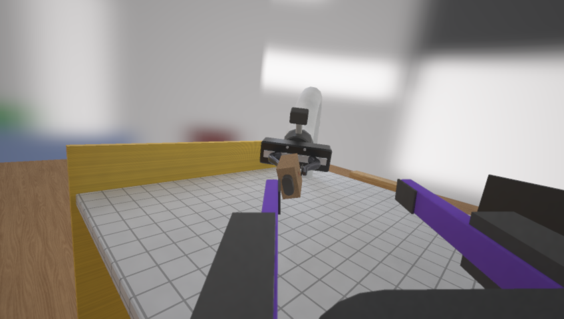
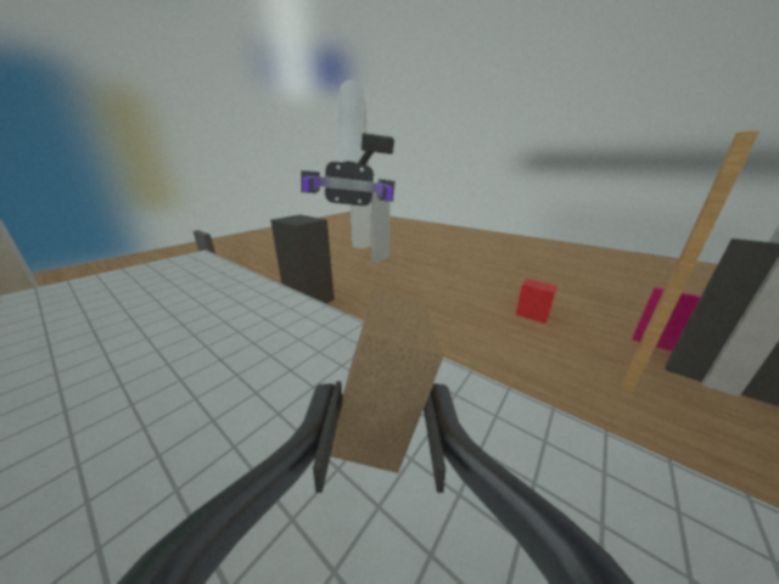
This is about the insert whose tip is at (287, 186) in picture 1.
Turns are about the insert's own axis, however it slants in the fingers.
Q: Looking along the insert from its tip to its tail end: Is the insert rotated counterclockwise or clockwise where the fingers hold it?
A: counterclockwise
